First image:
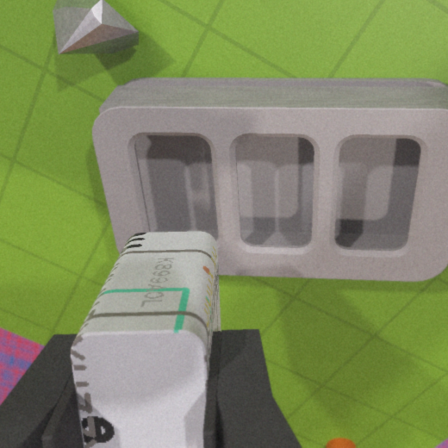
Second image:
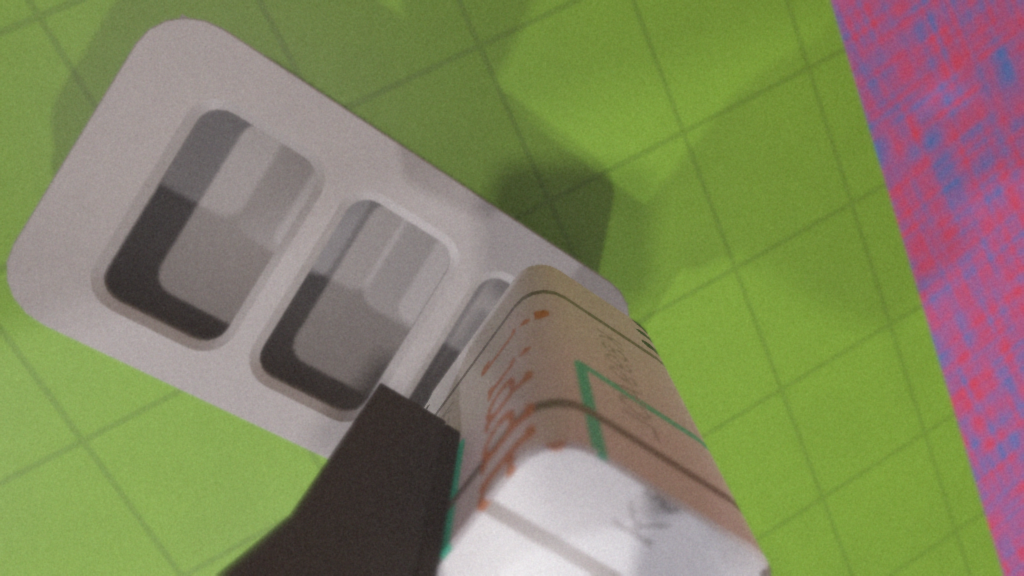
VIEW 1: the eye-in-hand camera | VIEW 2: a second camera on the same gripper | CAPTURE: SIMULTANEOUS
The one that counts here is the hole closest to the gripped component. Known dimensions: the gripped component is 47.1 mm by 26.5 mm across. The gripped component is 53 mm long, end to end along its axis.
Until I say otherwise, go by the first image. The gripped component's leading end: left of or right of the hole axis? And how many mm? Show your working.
Leading end at (175, 304), hole at (177, 196)
Gap along the axis ≈ 47.8 mm
Pushed straight in, it lands at (203, 213)
Its miss has a component of 29.9 px right
Scale that way ≈ 2.7 px/mm
Offset = 29.9 / 2.7 = 11.1 mm
Answer: right, 11.1 mm

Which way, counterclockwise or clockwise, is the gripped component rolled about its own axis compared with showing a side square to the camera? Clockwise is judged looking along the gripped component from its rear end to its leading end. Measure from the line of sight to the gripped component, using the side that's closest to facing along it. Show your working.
Across its leading end, its midline runs from (132, 305) to (218, 303)
Square to the camera, that would run from (133, 295) to (217, 313)
So it's rolled about 15° counterclockwise
Answer: counterclockwise

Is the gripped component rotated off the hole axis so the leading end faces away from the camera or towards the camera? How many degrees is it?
away, 17°

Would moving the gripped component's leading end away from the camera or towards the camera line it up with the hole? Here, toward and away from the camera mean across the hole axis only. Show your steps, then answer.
The first image: leading end at (175, 304), hole at (177, 196)
The second image: leading end at (517, 401), hole at (484, 379)
Let g be the gap along the axis, d the offset away from the first image's camera, and s the offset to the right in the first image
s ≈ 11.0 mm
In the first image it looks 30.6 mm out along the axis: 0.58 g + 0.81 d - 0.04 s = 30.6
In the second image it looks 2.8 mm across the axis (right is positive): 1.0 d - 0.09 s = 2.8
Solving: g = 48.2 mm, d = 3.8 mm
Answer: towards

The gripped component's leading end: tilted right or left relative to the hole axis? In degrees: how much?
left, 1°

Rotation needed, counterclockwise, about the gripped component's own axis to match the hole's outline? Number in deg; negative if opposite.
1

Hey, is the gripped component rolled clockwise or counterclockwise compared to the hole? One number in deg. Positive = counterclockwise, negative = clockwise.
-1
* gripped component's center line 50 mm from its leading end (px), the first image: (147, 421)
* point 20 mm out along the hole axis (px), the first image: (165, 228)
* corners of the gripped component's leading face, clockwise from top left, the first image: (125, 233), (215, 231), (221, 368), (139, 370)
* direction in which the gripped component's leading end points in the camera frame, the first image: [-0.03, -0.31, 0.95]
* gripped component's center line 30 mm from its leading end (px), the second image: (517, 515)
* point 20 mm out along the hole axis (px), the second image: (501, 406)
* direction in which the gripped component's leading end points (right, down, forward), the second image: [0.01, -0.31, 0.95]
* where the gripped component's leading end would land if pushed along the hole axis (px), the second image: (470, 337)
